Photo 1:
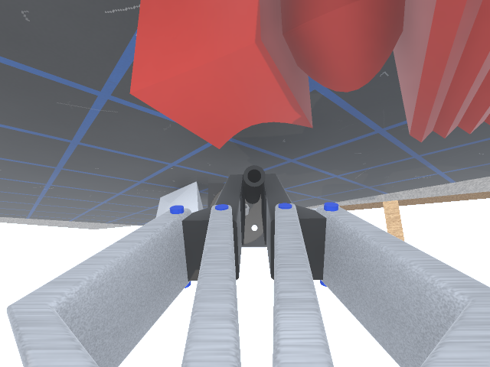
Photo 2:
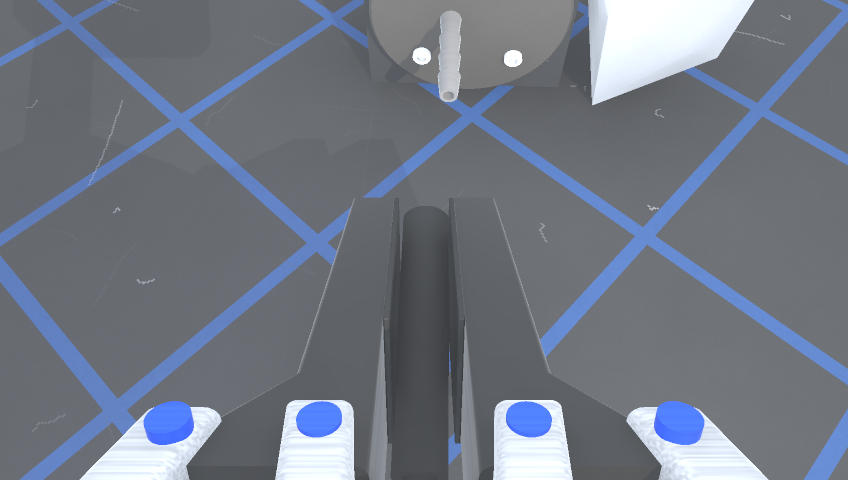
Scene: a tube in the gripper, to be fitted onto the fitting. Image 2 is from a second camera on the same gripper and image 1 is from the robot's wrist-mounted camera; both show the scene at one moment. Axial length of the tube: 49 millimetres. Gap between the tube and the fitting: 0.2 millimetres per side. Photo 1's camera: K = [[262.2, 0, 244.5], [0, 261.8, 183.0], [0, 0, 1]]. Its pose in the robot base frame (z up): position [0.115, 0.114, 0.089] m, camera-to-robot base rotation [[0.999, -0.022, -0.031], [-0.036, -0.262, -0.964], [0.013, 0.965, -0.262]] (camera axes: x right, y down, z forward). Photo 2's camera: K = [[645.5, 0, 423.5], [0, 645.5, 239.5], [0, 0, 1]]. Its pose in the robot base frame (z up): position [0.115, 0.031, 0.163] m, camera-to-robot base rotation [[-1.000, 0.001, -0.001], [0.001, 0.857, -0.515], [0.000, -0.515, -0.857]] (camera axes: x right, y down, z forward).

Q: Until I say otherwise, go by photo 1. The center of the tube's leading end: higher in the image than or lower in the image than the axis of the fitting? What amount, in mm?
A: 0 mm
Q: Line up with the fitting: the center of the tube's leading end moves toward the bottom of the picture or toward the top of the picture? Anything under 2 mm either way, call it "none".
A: none
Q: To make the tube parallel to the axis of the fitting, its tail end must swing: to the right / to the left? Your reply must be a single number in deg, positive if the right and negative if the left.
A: 1
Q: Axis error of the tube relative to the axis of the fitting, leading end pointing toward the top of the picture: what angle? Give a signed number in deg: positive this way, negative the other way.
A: 3
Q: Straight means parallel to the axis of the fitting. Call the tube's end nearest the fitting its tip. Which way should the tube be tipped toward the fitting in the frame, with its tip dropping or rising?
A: dropping
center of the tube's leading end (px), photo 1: x=252, y=196
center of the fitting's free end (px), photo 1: x=245, y=206
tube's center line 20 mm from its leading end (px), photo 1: x=253, y=189
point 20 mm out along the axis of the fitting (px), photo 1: x=245, y=201
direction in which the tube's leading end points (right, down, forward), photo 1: [0.01, 0.22, 0.98]
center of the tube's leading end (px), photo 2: x=426, y=218
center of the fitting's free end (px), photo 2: x=448, y=95
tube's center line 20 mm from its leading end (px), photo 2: x=423, y=308
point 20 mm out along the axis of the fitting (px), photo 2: x=446, y=167
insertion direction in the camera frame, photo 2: [0.04, -0.86, 0.51]
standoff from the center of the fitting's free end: 33 mm
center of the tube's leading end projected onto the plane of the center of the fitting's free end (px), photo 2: x=431, y=96
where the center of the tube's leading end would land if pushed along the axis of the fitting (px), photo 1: x=250, y=206
